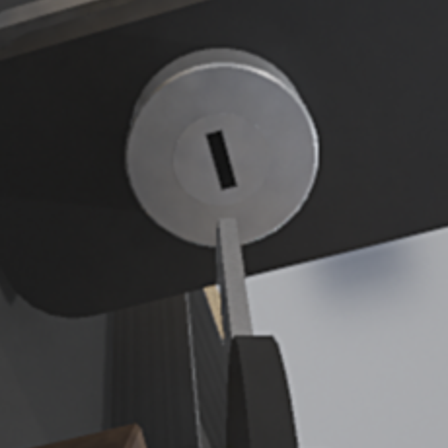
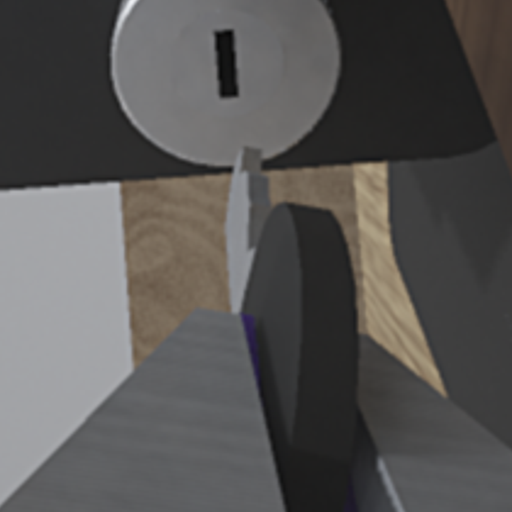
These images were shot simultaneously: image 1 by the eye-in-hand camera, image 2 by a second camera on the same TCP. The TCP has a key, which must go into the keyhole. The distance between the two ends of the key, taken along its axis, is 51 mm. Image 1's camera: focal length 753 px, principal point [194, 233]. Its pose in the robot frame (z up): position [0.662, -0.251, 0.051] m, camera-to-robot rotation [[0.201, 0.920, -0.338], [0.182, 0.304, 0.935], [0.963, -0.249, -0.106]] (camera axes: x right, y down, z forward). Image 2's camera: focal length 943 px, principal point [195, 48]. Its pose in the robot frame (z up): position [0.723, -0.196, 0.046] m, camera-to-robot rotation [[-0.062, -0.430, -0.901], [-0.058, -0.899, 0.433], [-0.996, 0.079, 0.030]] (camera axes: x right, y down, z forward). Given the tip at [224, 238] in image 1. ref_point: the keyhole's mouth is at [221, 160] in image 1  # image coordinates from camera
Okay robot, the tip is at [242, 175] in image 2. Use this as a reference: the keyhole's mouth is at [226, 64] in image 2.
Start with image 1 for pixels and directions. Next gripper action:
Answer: Tilt the key's tail end 7° towards the camera, pivoting on its tip. Twist it 16° counterclockwise, as seen from its tail end. Move the key 0.7 mm right. Then slide it straight in.
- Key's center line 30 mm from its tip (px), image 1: [247, 425]
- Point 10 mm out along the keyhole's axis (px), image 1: [224, 183]
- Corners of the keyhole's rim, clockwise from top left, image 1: [205, 133], [221, 129], [237, 186], [221, 190]
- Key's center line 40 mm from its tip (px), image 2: [275, 433]
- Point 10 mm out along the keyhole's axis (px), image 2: [229, 96]
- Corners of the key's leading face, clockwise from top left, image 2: [235, 161], [254, 164], [249, 188], [230, 185]
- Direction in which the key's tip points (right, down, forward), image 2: [0.00, -0.24, 0.97]
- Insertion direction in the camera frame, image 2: [0.00, -0.36, 0.93]
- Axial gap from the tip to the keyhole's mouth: 28.7 mm
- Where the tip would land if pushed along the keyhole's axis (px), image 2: [232, 66]
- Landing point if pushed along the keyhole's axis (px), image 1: [216, 159]
